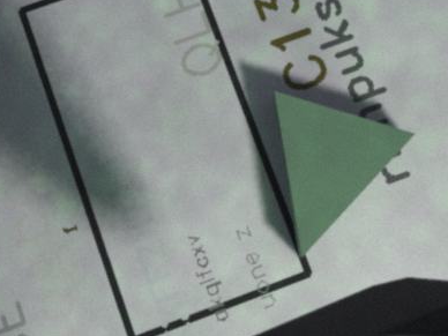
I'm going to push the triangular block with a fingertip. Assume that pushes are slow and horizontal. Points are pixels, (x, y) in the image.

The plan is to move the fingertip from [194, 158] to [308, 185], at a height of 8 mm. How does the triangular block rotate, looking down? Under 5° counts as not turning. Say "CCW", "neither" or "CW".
CCW
